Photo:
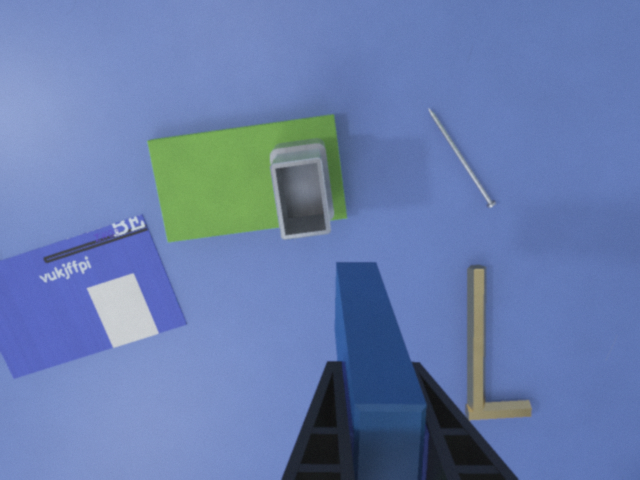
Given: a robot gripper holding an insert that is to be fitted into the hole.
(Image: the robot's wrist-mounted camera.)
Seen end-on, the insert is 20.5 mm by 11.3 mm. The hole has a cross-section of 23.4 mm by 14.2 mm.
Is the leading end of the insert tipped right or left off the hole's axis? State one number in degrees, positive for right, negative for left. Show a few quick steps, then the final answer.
Leading end at (354, 295)
50 mm back along its center line: (370, 375)
If it were straight, that would be at (370, 375)
The difference has a component of 0.0 px right
At about 4.79 px/mm, that's 0.0 / 4.79 = 0.0 mm
Its rear end leans asin(0.0 / 50) = 0° that way
=> 0
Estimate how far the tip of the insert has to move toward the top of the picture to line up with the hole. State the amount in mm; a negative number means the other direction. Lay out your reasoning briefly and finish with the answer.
Leading end at (354, 295), hole at (300, 199)
Gap along the axis ≈ 38.9 mm
Pushed straight in, it lands at (347, 257)
Its miss has a component of 58.4 px toward the bottom of the picture
Scale that way ≈ 2.84 px/mm
Offset = 58.4 / 2.84 = 20.6 mm
=> 20.6
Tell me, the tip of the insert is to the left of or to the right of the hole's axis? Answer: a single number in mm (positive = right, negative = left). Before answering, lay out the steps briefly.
Leading end at (354, 295), hole at (300, 199)
Gap along the axis ≈ 38.9 mm
Pushed straight in, it lands at (347, 257)
Its miss has a component of 46.7 px right
Scale that way ≈ 2.92 px/mm
Offset = 46.7 / 2.92 = 16.0 mm
=> 16.0
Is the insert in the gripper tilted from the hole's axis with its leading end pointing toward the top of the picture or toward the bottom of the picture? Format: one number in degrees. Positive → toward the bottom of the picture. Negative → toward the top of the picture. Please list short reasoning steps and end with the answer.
Leading end at (354, 295)
50 mm back along its center line: (370, 375)
If it were straight, that would be at (370, 375)
The difference has a component of 0.0 px toward the bottom of the picture
At about 4.38 px/mm, that's 0.0 / 4.38 = 0.0 mm
Its rear end leans asin(0.0 / 50) = 0° that way
=> 0
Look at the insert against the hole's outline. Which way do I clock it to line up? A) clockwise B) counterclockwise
B
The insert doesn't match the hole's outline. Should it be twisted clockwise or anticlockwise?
anticlockwise
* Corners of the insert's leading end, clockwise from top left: (338, 263), (372, 264), (370, 326), (337, 325)
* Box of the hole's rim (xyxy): [274, 162, 326, 235]
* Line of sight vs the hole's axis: 11°
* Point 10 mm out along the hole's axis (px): (300, 205)
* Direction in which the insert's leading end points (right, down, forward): [-0.01, -0.25, 0.97]
